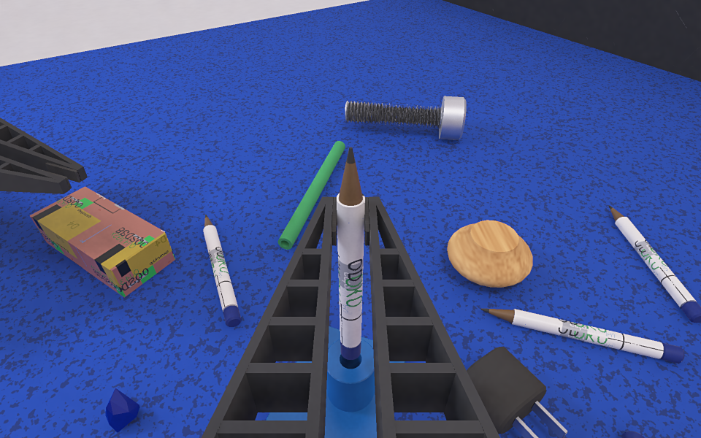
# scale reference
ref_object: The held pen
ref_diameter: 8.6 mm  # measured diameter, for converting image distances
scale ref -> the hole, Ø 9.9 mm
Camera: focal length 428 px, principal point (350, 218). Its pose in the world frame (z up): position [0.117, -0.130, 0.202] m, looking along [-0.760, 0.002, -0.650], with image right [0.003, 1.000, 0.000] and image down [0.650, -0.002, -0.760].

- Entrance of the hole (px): (350, 358)
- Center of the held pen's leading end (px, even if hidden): (350, 352)
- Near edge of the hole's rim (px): (350, 369)
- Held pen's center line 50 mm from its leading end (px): (350, 273)
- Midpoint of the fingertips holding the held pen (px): (350, 204)
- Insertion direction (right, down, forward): [0.00, 0.76, 0.65]
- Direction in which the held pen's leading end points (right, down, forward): [0.00, 0.76, 0.65]
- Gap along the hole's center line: 7.9 mm
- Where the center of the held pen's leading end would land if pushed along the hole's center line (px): (350, 362)

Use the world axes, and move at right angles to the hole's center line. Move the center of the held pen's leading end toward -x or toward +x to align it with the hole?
-x

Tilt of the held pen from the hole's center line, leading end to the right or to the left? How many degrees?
0.0°

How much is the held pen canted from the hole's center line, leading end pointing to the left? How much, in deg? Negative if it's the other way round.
0.0

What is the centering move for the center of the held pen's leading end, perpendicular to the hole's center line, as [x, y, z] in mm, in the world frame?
[-1.7, 0.0, 0.0]

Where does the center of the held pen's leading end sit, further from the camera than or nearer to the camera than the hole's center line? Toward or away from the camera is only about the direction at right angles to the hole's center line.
Nearer

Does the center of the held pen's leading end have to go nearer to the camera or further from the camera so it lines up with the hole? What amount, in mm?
Further, 1.7 mm

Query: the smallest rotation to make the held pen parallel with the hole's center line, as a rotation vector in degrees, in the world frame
[0, 0, 0]
